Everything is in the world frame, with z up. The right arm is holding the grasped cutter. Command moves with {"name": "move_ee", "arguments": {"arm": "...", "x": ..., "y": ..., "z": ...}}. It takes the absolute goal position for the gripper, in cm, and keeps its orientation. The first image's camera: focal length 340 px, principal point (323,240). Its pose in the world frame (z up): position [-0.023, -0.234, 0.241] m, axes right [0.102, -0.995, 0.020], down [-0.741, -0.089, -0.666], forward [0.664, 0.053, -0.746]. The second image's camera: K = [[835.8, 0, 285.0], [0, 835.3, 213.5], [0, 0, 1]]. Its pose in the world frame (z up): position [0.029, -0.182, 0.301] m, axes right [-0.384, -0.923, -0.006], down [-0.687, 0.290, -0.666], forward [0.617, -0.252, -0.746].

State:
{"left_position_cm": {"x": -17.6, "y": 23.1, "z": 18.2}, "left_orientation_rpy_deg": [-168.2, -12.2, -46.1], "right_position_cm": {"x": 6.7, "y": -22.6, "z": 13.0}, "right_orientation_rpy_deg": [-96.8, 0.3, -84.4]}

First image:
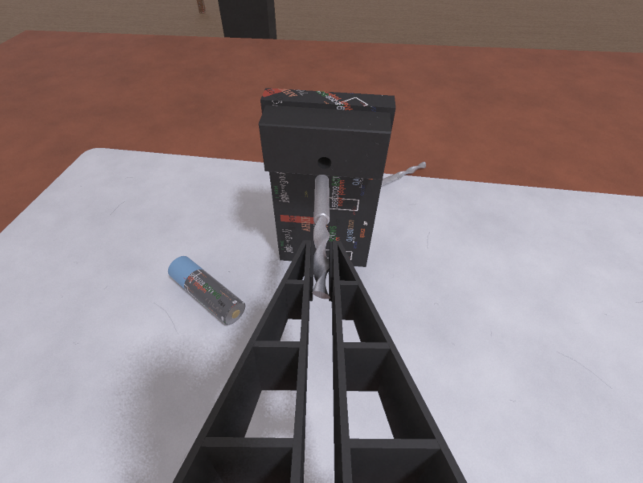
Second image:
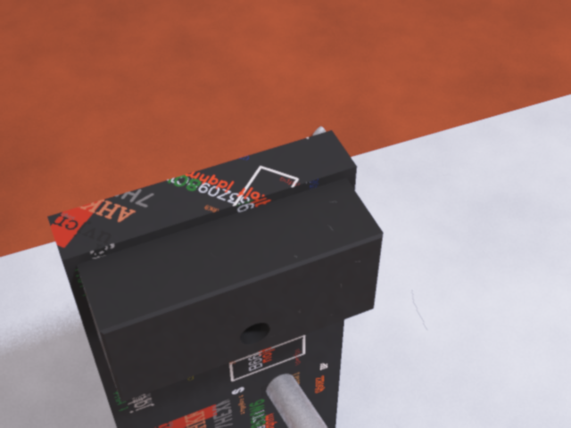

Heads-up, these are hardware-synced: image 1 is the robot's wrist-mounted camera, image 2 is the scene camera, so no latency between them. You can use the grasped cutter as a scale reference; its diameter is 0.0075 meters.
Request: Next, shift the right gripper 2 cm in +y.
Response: {"name": "move_ee", "arguments": {"arm": "right", "x": 6.7, "y": -20.6, "z": 13.0}}
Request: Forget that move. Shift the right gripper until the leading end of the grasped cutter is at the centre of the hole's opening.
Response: {"name": "move_ee", "arguments": {"arm": "right", "x": 8.2, "y": -22.6, "z": 13.0}}
